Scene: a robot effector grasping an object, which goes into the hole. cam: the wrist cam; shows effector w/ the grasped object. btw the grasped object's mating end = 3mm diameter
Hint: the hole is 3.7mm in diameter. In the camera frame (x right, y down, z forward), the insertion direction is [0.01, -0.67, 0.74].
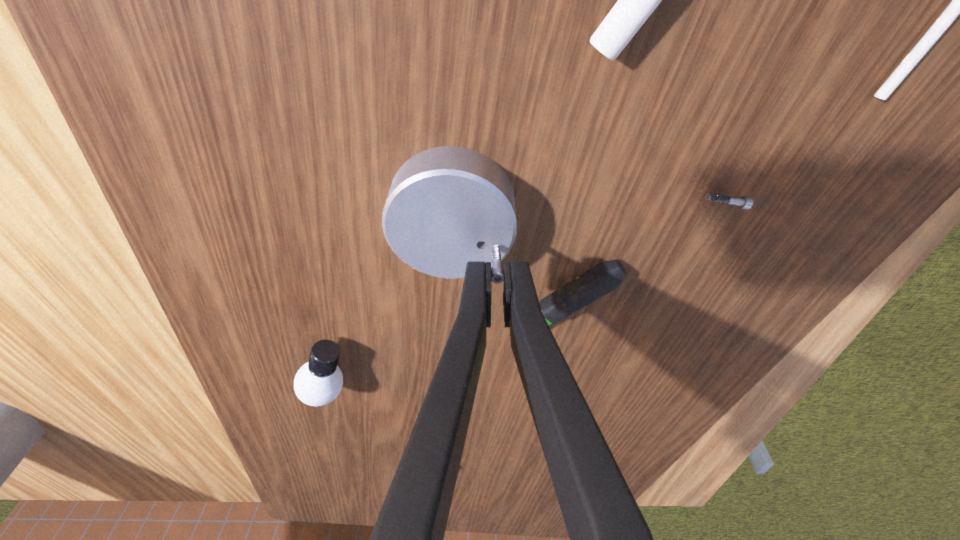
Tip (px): x=496, y=247
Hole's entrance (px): x=481, y=245
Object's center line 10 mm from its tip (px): x=497, y=265
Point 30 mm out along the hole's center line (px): x=480, y=305
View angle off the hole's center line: 39°
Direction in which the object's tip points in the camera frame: [0.00, -0.64, 0.77]
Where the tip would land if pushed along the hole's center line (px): x=496, y=244
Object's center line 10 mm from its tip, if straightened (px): x=496, y=266
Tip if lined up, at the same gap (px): x=481, y=248
